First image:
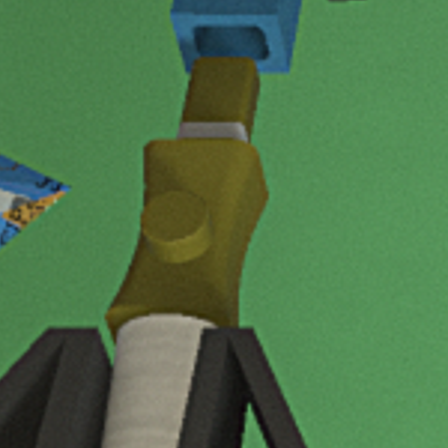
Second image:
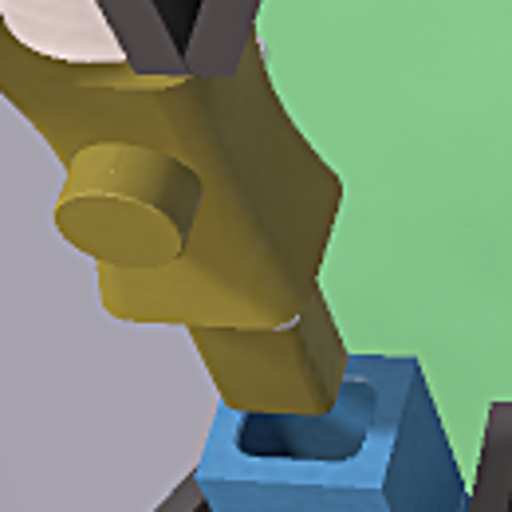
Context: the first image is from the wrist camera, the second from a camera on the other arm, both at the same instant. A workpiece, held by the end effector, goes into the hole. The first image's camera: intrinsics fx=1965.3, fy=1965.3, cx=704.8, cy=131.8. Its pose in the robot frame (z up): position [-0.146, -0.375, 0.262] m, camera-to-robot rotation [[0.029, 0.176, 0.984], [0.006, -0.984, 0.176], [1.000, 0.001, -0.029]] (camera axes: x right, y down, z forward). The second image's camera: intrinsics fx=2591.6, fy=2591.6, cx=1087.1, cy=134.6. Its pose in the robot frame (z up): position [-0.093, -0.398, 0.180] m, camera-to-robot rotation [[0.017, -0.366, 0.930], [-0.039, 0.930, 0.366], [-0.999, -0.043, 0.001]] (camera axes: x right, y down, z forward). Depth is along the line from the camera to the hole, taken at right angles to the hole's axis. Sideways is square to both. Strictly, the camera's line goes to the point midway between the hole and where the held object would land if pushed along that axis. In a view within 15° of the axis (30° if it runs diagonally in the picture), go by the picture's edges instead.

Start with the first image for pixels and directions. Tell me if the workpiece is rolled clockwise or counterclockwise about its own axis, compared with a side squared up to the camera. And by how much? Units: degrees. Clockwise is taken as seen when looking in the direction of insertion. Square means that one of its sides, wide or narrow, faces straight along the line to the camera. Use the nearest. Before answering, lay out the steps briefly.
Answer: Across its tip, its midline runs from [196, 71] to [258, 71]
Square to the camera, that would run from [195, 64] to [259, 77]
So it's rolled about 17° counterclockwise
So: counterclockwise, 17°
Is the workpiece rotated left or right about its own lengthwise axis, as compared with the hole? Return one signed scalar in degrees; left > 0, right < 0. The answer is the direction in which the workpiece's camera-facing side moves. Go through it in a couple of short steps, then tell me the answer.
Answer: Across its tip, its midline runs from [196, 71] to [258, 71]
Matched to the hole, that would run from [196, 71] to [258, 71]
So it's rolled about 0°
So: 0
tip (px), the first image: [227, 71]
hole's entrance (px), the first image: [230, 44]
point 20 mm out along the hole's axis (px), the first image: [192, 230]
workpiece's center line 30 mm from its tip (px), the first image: [168, 369]
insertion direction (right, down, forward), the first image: [-0.01, -0.76, 0.65]
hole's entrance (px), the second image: [307, 416]
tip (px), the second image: [287, 381]
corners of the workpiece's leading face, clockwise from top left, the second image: [243, 344], [352, 351], [333, 418], [221, 411]
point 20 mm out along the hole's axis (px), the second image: [192, 162]
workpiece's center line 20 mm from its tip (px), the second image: [166, 115]
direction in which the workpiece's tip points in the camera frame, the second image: [0.01, 0.62, 0.79]
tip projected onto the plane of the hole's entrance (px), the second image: [303, 416]
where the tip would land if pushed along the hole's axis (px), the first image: [232, 44]
